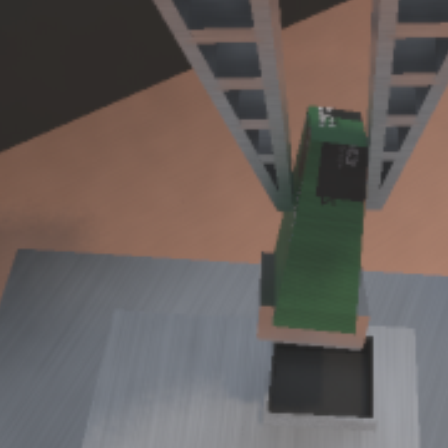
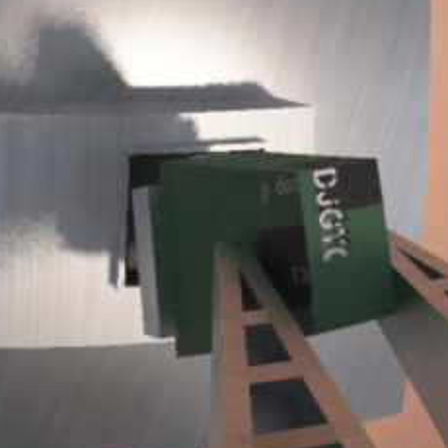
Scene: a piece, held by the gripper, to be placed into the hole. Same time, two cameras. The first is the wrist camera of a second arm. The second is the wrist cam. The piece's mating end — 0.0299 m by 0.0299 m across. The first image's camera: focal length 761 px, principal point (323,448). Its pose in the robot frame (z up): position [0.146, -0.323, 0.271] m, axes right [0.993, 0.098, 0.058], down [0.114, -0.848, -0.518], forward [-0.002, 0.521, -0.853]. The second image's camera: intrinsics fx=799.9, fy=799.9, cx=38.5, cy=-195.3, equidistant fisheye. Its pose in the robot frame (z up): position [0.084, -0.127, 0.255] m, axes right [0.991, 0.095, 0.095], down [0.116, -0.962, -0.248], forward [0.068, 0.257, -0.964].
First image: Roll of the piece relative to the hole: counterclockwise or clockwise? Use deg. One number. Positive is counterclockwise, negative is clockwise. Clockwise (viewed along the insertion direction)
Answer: 3
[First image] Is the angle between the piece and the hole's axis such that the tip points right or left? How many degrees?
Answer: 4° left
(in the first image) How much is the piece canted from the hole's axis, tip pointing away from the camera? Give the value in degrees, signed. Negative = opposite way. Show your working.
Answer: If it were straight, the piece would be seen about 41° from end-on
It's seen about 58° from end-on
Its back end leans 58 - 41 = 17° away from the camera, so its tip points toward the camera
So: -17
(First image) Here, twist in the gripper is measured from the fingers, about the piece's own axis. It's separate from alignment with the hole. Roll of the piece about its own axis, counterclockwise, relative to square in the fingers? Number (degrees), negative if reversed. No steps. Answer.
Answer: 3
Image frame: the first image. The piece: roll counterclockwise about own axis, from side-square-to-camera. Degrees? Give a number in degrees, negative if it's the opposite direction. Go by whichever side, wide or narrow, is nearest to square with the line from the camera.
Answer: 6
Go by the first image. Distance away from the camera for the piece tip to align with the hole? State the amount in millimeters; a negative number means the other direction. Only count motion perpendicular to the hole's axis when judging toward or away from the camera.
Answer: 0.5
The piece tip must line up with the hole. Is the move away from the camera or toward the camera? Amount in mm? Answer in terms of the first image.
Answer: 0.5 mm away
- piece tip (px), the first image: (308,317)
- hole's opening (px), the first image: (322,372)
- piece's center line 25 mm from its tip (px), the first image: (320,239)
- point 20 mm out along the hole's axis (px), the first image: (325,332)
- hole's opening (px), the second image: (195,219)
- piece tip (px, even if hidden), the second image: (206,253)
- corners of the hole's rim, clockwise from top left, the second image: (133,158), (260,152), (254,273), (128,283)
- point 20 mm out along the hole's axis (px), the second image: (222,241)
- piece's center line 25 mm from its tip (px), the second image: (258,251)
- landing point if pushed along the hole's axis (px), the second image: (172,221)
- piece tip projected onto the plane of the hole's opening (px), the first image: (304,372)
